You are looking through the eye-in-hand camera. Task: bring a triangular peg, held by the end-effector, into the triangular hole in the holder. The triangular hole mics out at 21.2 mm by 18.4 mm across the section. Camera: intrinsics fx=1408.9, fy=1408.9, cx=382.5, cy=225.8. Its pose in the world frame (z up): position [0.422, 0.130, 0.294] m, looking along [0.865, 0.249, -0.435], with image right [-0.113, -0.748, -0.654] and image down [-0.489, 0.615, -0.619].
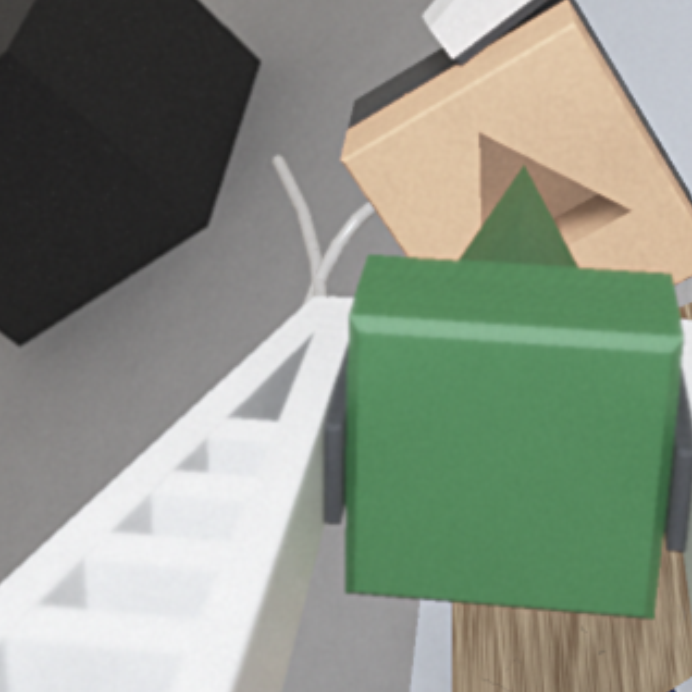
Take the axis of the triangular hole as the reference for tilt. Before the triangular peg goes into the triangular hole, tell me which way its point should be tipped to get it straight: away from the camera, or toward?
Toward
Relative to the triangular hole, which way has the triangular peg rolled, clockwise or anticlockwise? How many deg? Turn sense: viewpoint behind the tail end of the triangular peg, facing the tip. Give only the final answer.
34° clockwise
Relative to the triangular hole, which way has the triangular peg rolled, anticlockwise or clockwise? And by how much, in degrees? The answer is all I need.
34° clockwise
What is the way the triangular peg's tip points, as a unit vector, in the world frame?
[0.96, -0.07, -0.26]
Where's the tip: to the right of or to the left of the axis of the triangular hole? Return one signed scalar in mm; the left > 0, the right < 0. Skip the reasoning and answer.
2.0
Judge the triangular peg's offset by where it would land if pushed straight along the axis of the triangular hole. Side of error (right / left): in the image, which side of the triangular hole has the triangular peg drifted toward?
Left
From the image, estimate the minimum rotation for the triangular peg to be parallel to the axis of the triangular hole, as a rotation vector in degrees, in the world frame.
[0, -4, 1]
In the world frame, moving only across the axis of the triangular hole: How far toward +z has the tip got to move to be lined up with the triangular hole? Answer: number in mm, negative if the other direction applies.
-0.7
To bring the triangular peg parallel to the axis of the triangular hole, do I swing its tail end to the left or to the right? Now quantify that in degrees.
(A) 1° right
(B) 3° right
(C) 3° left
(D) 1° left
B
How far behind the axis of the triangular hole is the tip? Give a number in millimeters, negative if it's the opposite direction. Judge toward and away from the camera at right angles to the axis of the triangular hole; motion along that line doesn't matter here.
0.5
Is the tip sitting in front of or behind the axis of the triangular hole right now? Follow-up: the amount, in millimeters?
0.5 mm behind
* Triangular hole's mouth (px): (531, 213)
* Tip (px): (518, 259)
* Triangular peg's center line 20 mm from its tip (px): (514, 334)
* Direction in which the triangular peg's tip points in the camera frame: [0.11, -0.35, 0.93]
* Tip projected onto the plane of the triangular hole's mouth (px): (514, 218)
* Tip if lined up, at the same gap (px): (535, 254)
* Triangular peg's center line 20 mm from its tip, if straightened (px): (525, 341)
